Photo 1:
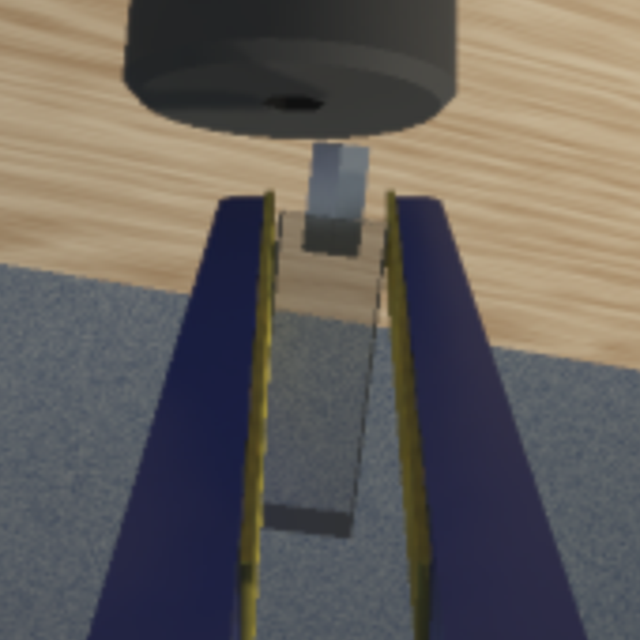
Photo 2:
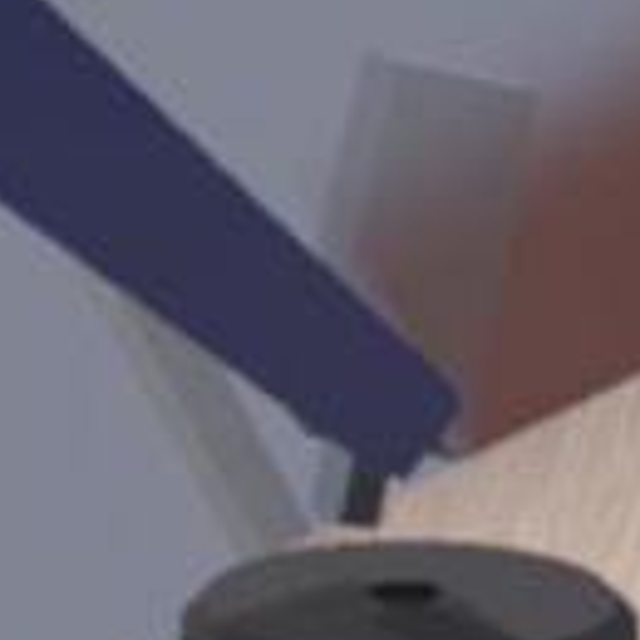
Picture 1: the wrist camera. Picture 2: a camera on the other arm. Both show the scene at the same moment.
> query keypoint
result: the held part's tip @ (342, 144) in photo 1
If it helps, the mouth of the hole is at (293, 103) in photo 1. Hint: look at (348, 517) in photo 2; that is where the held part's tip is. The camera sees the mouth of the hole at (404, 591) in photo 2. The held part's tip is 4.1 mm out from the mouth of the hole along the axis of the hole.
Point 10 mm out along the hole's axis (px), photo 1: (288, 218)
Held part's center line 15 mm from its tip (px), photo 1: (322, 326)
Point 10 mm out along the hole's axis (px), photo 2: (405, 440)
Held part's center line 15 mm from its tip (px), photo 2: (398, 298)
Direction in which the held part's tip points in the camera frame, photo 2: [-0.22, 0.95, 0.20]
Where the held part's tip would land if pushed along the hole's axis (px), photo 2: (348, 576)
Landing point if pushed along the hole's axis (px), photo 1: (343, 97)
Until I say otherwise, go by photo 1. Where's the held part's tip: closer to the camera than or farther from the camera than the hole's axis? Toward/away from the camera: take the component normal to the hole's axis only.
Closer
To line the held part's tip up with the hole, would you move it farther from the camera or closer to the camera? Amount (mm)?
3 mm farther
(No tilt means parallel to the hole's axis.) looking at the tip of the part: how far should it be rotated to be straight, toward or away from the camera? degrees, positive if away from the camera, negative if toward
+12°
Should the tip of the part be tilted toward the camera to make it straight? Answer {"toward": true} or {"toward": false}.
{"toward": false}
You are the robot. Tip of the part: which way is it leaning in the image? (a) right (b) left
a
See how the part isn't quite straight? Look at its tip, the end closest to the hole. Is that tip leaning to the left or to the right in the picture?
Right
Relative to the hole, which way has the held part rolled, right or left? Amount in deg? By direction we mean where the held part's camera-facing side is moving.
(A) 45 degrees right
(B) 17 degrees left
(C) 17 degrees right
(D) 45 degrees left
B
